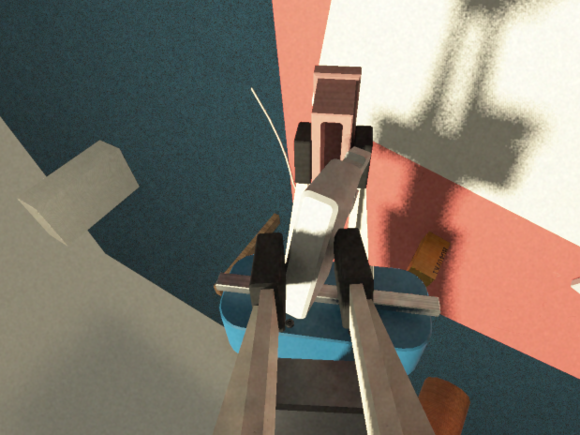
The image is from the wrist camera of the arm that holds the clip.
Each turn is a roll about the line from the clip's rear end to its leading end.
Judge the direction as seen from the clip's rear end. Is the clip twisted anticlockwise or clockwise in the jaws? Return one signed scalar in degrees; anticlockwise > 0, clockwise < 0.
-15
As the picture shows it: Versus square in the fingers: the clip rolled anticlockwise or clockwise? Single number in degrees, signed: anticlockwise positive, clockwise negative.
-15
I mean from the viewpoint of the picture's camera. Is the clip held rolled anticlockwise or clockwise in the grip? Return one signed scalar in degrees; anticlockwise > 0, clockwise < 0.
-15
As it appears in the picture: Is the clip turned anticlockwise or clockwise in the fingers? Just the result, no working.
clockwise
